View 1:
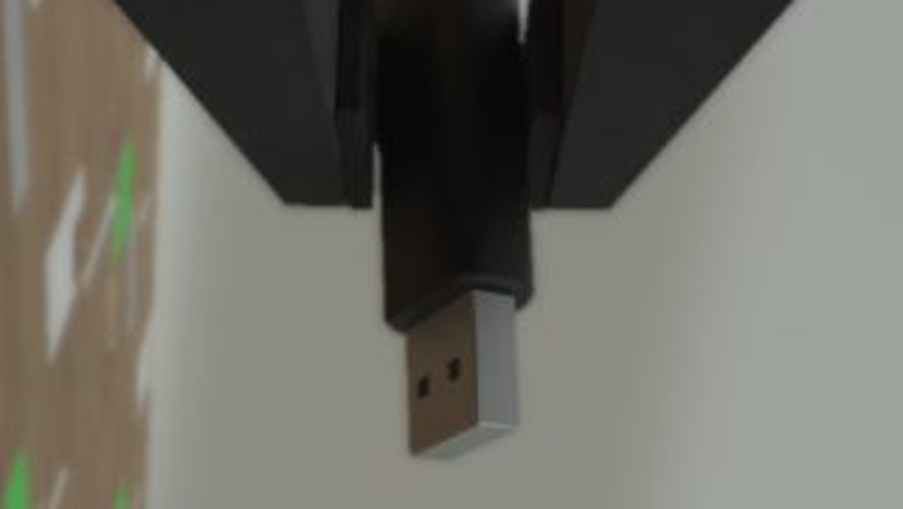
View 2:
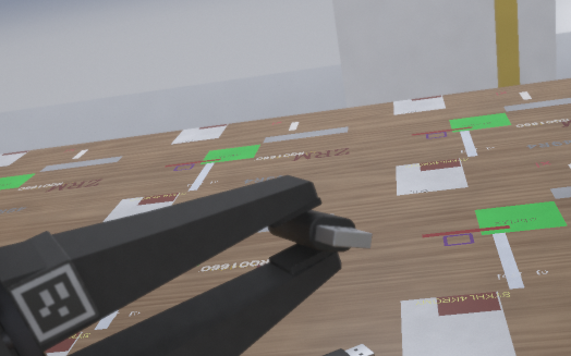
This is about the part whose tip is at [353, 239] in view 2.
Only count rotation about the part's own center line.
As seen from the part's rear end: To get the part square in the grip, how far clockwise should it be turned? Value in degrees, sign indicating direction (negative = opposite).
+30
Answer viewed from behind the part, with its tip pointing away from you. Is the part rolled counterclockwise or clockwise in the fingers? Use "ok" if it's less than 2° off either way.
Counterclockwise
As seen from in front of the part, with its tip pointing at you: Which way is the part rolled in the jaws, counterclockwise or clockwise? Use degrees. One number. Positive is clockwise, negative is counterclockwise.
+30
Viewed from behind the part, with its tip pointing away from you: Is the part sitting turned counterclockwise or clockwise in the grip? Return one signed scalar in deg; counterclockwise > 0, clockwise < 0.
+30
